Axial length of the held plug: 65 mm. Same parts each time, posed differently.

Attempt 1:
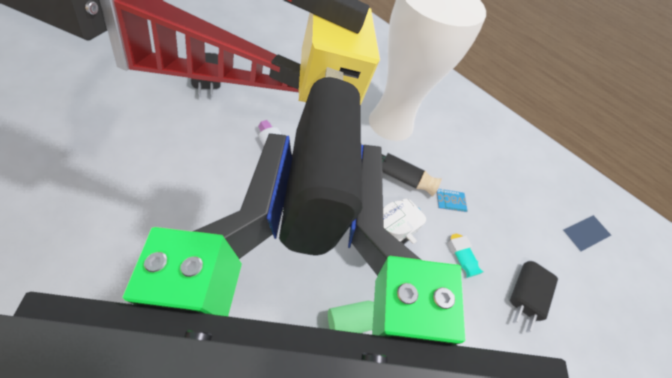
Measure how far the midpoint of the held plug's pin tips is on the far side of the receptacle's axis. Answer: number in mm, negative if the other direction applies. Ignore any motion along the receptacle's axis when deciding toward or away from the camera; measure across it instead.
-1.5
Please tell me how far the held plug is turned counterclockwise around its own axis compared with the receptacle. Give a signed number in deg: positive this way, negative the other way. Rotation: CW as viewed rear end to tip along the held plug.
-3.8
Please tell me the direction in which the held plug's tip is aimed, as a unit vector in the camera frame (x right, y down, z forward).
[0.02, -0.78, 0.63]

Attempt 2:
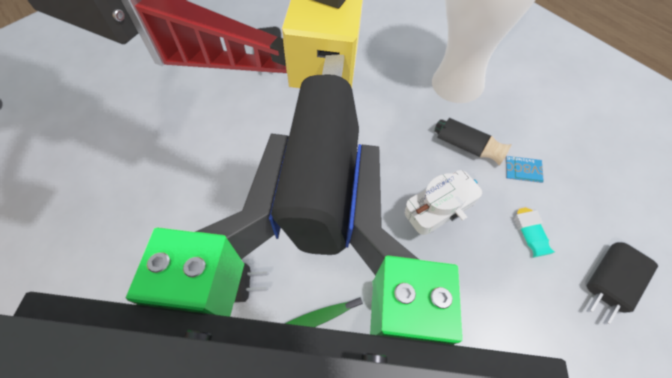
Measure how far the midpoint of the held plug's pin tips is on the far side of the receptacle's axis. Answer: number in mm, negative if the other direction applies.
-0.6
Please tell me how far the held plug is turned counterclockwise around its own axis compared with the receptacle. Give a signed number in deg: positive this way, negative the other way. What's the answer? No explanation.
12.2
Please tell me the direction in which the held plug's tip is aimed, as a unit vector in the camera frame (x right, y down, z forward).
[0.11, -0.87, 0.47]

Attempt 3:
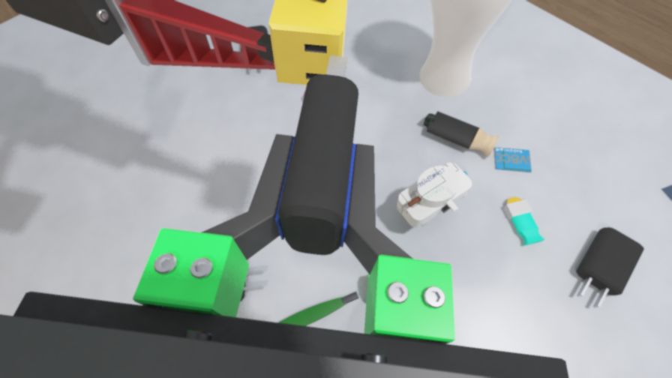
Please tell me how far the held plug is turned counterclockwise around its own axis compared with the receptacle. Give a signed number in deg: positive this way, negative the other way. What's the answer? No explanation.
0.2
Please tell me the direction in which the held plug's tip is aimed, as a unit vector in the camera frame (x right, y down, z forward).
[0.11, -0.87, 0.49]

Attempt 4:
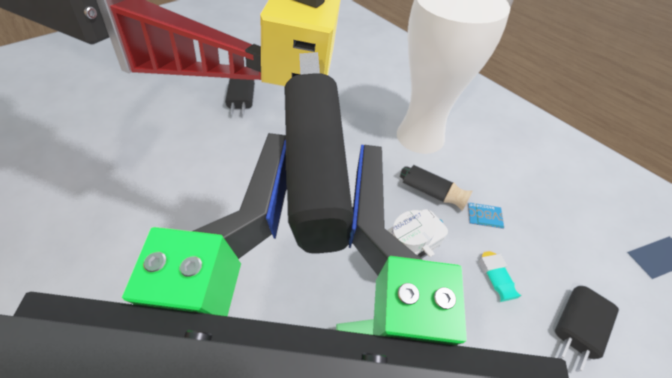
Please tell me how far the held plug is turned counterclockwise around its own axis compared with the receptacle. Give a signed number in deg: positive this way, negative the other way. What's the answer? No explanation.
10.3
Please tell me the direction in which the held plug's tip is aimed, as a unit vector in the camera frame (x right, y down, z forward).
[-0.10, -0.88, 0.46]

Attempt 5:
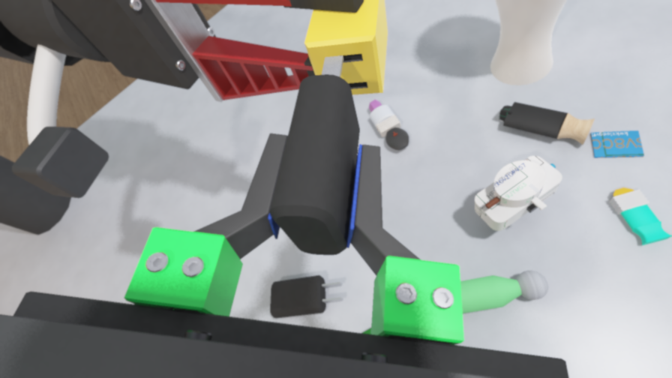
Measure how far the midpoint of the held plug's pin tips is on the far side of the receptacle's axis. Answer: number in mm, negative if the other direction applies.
-1.3
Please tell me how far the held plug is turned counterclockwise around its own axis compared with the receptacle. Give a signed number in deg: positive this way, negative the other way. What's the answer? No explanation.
-0.9
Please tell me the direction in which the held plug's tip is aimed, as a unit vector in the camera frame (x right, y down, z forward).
[0.11, -0.87, 0.49]

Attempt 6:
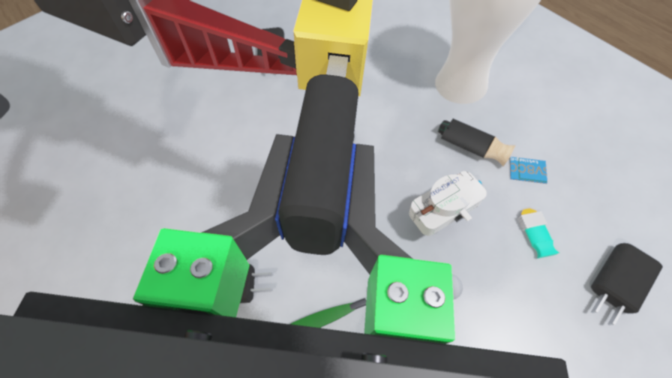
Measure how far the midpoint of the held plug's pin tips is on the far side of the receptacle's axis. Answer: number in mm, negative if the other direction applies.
0.0
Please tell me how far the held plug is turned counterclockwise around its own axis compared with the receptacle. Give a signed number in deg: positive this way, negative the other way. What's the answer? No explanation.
0.0
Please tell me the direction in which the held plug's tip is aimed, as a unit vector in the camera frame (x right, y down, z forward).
[0.11, -0.87, 0.49]

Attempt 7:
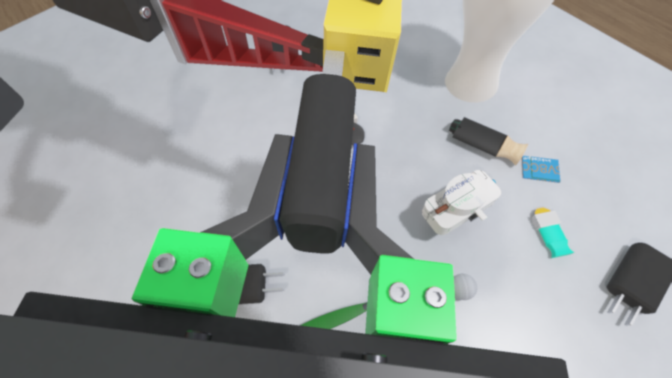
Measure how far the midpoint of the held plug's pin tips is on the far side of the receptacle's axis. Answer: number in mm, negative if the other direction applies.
1.0
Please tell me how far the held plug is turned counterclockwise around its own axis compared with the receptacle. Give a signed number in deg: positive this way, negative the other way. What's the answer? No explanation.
0.0
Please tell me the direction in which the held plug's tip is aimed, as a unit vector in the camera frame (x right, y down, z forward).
[0.09, -0.90, 0.42]

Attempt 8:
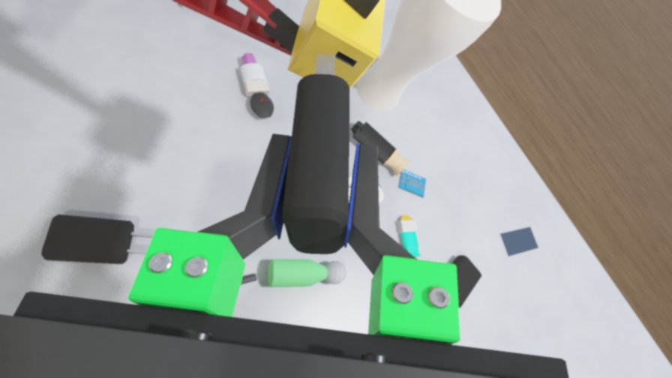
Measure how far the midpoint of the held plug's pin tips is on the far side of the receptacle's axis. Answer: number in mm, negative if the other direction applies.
-1.5
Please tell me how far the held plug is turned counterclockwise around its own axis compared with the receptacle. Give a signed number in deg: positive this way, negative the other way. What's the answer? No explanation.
27.2
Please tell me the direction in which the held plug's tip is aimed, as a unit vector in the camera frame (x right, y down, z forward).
[0.02, -0.88, 0.48]
